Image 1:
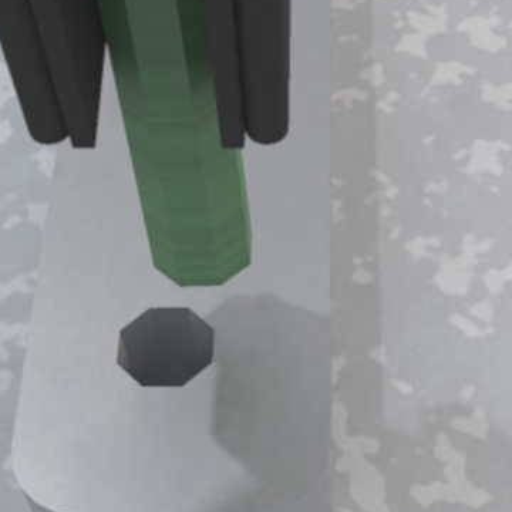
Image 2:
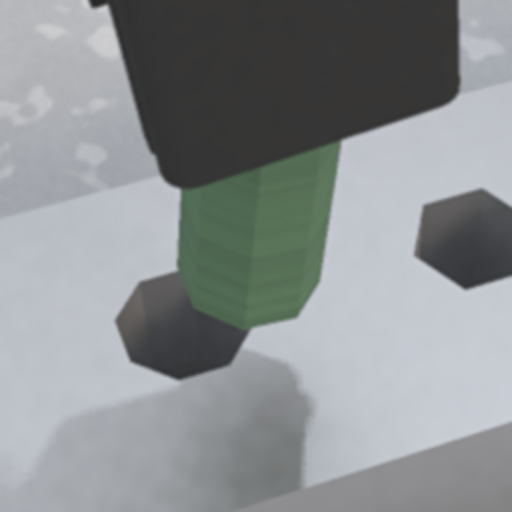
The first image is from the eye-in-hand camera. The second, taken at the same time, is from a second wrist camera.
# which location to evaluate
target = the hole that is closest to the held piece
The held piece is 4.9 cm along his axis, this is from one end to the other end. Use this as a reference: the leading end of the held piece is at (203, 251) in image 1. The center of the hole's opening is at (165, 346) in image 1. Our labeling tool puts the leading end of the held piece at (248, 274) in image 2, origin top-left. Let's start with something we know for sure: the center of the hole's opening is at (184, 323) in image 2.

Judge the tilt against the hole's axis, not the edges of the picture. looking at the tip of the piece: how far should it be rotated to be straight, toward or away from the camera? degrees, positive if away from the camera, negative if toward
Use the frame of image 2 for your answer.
+3.2°

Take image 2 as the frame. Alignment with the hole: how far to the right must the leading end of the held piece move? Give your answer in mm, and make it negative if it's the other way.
-6

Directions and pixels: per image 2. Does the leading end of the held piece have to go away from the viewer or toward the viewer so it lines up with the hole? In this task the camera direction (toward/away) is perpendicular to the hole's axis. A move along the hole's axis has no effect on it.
away

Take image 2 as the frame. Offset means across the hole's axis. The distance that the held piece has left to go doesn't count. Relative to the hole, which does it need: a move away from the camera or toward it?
away

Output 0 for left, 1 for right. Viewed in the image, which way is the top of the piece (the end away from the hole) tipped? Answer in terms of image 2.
1

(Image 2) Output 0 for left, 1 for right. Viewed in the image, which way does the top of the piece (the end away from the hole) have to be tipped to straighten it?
0
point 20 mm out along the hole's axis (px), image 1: (141, 236)
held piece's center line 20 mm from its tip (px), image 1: (179, 104)
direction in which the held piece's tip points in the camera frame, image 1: [0.05, 0.63, 0.77]
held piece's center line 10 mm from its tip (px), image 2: (257, 187)
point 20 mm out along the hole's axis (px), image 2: (164, 171)
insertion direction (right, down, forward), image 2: [-0.07, 0.50, 0.86]
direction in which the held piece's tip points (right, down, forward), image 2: [-0.18, 0.56, 0.81]
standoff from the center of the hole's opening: 12 mm
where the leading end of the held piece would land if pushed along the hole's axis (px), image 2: (255, 355)
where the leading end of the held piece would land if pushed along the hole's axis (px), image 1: (213, 313)
